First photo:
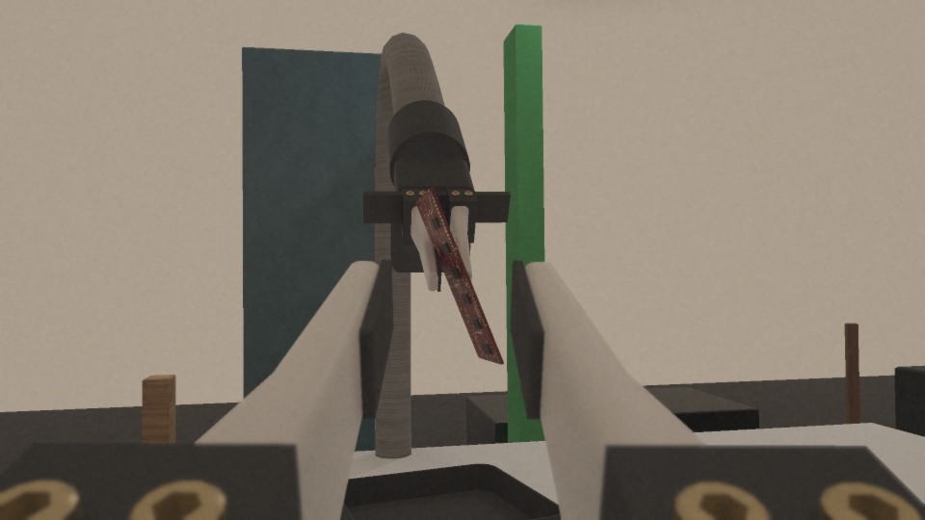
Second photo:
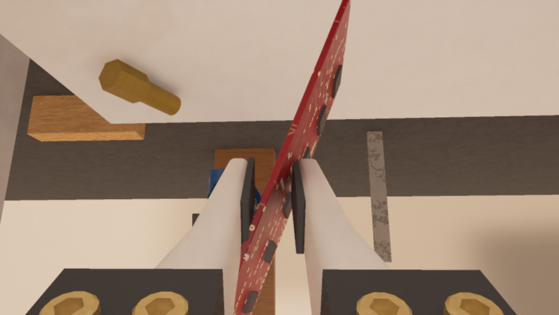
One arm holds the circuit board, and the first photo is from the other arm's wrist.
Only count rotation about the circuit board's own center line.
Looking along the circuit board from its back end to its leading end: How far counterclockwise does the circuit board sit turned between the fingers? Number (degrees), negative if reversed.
-21.5
